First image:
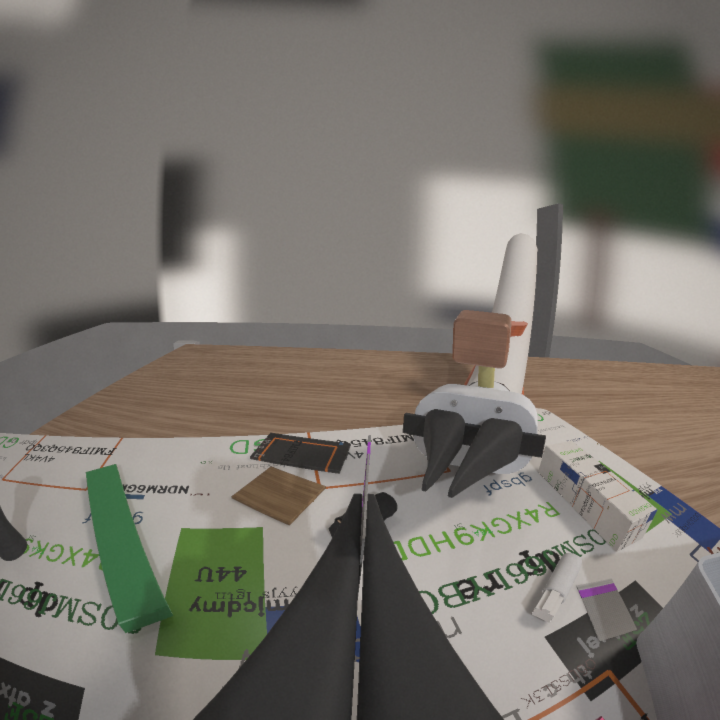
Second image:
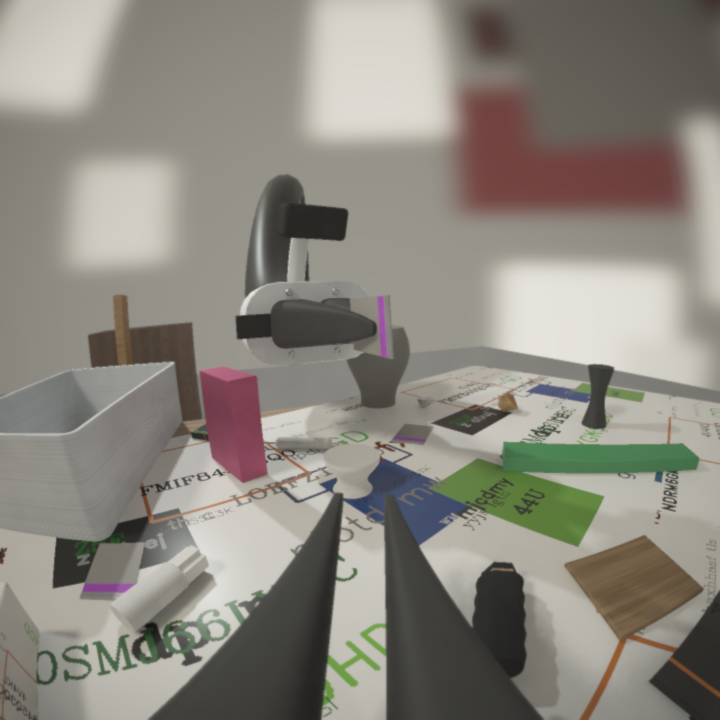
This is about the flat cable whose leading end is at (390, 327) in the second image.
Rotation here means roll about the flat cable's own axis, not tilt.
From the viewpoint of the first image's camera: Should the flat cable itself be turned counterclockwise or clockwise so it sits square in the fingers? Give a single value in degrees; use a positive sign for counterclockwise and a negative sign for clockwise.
2.5
